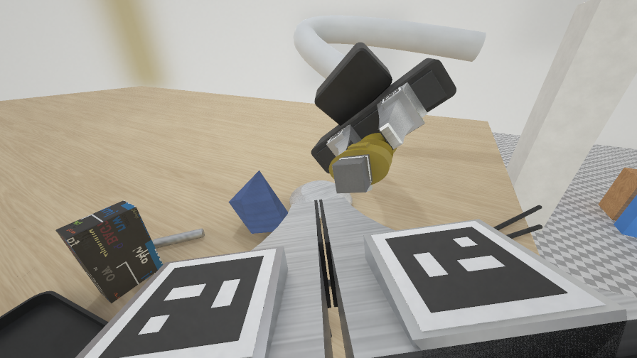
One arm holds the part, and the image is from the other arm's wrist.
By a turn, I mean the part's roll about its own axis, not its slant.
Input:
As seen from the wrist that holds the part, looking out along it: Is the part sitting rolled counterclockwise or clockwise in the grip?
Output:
counterclockwise

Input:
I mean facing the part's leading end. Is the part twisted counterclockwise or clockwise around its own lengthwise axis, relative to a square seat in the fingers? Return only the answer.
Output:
clockwise

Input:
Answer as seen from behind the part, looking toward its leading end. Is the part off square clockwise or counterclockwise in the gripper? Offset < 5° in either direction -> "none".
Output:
counterclockwise

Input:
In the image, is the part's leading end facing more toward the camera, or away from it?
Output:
toward

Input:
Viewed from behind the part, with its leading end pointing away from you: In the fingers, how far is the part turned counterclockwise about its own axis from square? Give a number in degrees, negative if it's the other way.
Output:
26
